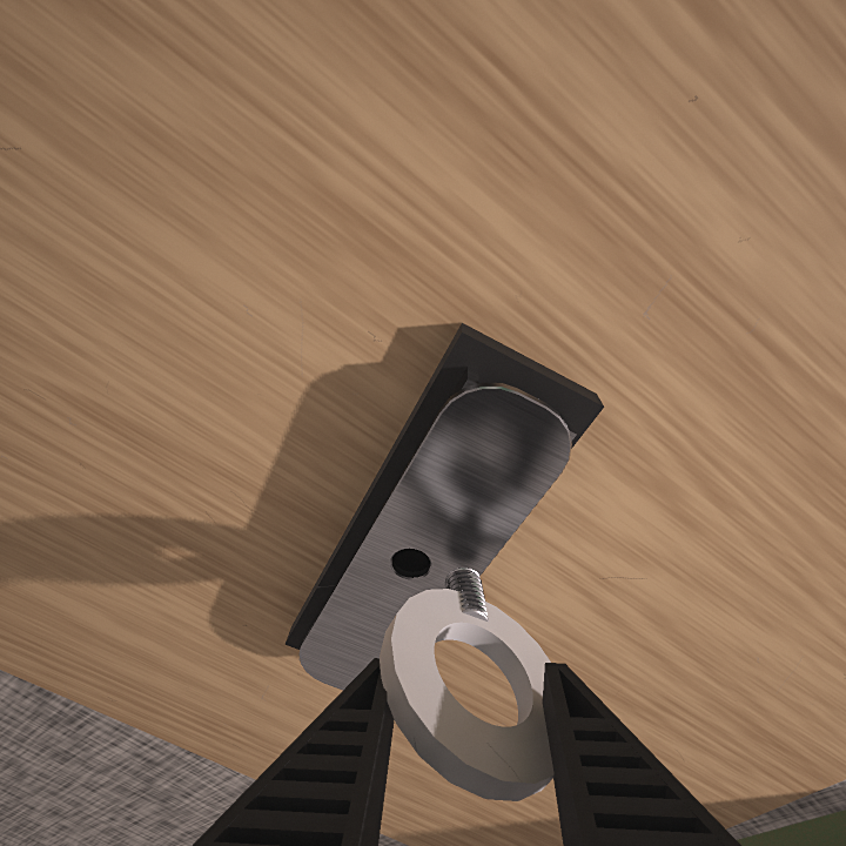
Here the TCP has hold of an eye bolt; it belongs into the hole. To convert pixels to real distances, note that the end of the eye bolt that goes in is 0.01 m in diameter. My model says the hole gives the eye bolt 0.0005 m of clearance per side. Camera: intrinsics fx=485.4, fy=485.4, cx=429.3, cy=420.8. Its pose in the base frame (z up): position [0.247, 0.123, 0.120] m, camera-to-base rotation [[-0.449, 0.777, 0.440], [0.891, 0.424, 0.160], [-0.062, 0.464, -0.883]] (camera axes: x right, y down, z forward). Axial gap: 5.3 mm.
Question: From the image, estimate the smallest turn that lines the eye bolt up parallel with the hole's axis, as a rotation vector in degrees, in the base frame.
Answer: [4, 6, 0]

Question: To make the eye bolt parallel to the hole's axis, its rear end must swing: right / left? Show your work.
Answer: Tip at (462, 580)
50 mm back along its center line: (492, 783)
If it were straight, that would be at (462, 793)
The difference has a component of 28.5 px right
At about 5.71 px/mm, that's 28.5 / 5.71 = 5.0 mm
Its rear end leans asin(5.0 / 50) = 6° that way, so its tip points left
So: left

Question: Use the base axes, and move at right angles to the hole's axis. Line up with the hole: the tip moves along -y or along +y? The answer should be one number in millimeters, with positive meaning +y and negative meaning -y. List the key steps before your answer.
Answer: Move right ≈ -14.5 mm, along [-0.41, 0.91, 0.00]
Move farther from the camera ≈ 0.8 mm, along [0.91, 0.41, 0.00]
y: -14.5 × 0.91 + 0.8 × 0.41 = -12.9 mm
So: -12.9

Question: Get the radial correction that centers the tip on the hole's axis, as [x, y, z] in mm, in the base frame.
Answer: [6.7, -12.9, 0.0]

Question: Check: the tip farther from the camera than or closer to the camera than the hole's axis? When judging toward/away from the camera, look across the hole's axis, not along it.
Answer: closer

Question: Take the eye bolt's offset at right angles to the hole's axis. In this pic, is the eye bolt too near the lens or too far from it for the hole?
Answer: Too near

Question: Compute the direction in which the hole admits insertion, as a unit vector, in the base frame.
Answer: [0.00, 0.00, -1.00]

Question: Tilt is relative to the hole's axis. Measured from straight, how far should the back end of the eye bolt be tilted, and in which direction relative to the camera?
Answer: 4°, away from the camera

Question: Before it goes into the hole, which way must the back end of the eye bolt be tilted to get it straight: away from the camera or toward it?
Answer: The back end must be tilted 4° away from the camera.

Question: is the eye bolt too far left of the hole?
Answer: no

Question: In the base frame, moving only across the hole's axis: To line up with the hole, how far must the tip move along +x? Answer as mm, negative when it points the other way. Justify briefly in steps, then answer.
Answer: Move right ≈ -14.5 mm, along [-0.41, 0.91, 0.00]
Move farther from the camera ≈ 0.8 mm, along [0.91, 0.41, 0.00]
x: -14.5 × -0.41 + 0.8 × 0.91 = 6.7 mm
So: 6.7

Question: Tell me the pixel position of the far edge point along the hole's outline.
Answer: (410, 578)

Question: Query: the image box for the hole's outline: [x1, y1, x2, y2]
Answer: [391, 549, 430, 578]

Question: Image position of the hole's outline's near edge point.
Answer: (411, 549)

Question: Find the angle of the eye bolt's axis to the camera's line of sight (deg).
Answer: 43

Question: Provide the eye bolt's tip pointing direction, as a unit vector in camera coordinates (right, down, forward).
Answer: [-0.04, -0.41, 0.91]

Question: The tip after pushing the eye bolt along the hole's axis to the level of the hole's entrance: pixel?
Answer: (462, 566)

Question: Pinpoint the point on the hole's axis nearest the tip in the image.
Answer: (408, 578)

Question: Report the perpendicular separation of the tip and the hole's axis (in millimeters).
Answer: 14.5
